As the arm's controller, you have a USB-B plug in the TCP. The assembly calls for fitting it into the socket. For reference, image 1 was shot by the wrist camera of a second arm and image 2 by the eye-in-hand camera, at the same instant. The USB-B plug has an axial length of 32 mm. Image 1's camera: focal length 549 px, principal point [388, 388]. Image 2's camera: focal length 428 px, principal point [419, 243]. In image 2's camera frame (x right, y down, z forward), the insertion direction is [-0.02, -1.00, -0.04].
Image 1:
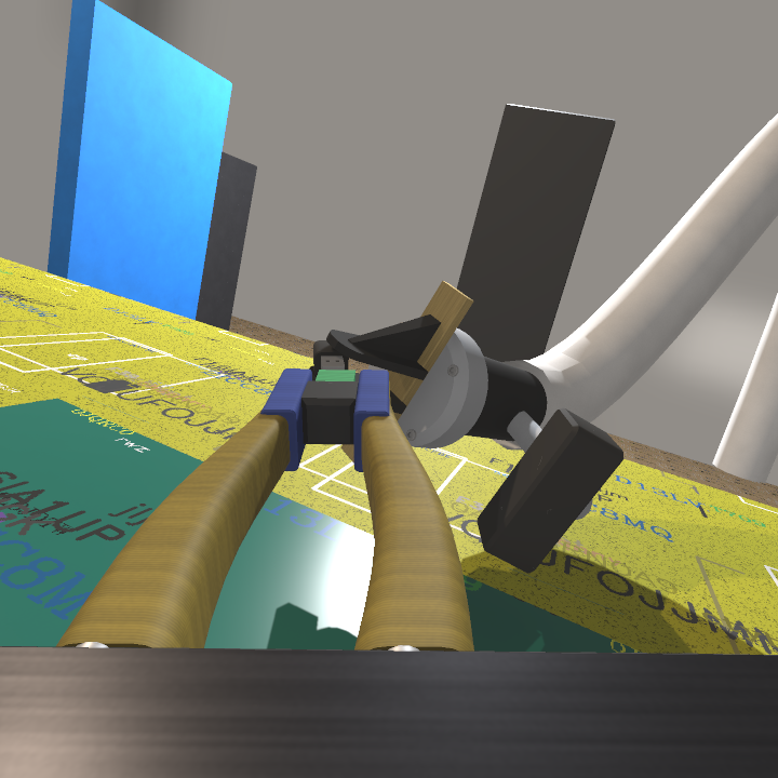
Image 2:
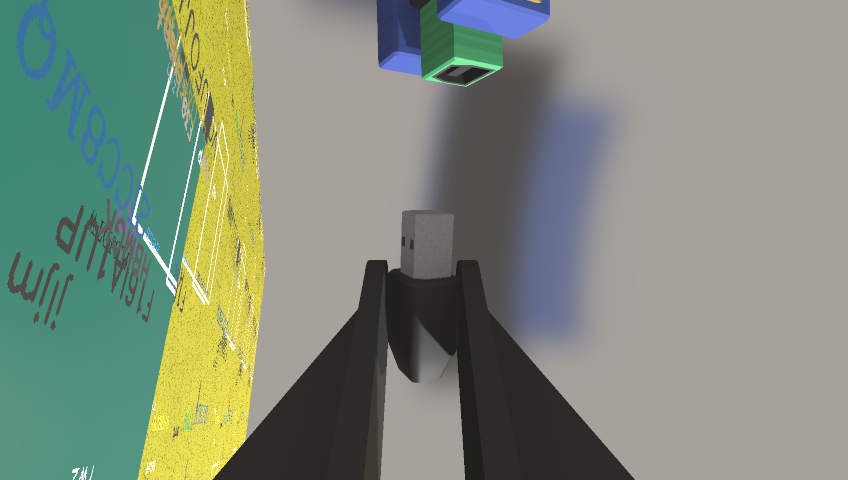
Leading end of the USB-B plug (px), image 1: [333, 376]
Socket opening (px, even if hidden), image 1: [337, 385]
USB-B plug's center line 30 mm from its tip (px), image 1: [329, 350]
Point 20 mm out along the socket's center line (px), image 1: [342, 365]
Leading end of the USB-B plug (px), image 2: [426, 212]
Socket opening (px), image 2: [461, 74]
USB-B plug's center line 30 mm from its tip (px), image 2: [420, 361]
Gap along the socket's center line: 25.1 mm
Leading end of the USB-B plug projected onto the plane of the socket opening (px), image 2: [422, 76]
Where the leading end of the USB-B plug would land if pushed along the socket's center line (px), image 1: [326, 403]
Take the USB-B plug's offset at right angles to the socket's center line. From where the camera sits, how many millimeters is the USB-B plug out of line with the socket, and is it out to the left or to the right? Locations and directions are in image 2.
7.0 mm, to the left
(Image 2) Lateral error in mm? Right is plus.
-7.0 mm
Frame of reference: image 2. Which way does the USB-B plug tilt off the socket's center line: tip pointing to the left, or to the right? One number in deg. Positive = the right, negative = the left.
4
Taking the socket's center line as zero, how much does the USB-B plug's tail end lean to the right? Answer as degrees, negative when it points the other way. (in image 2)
-4
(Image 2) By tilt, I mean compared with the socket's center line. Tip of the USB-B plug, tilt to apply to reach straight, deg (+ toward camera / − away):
-8°
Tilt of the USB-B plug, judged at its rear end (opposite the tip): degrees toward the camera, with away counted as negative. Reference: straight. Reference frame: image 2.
-8°
